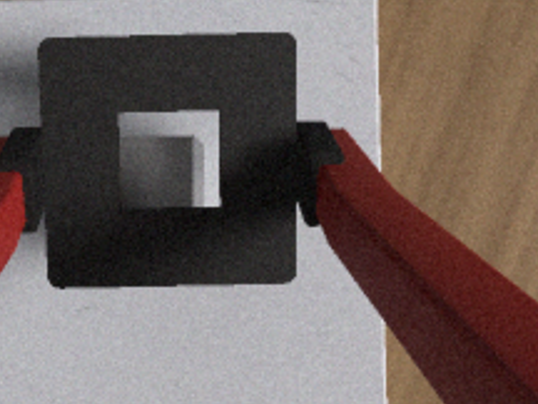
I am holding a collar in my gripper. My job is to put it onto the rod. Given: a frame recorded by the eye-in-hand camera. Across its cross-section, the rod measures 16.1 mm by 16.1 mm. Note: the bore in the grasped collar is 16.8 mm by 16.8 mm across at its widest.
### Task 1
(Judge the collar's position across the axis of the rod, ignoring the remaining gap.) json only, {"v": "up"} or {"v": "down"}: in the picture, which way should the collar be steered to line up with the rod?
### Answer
{"v": "down"}

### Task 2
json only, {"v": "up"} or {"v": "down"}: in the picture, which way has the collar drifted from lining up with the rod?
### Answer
{"v": "up"}

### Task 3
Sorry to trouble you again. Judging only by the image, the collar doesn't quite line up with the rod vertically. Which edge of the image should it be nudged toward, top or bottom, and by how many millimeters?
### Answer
Bottom, 4 mm

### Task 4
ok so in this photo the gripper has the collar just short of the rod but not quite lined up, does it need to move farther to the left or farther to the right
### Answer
farther to the left

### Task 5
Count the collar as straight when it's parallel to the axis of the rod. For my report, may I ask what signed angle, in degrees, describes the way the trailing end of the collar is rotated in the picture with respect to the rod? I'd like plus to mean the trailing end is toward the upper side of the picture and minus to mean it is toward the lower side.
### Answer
-11°
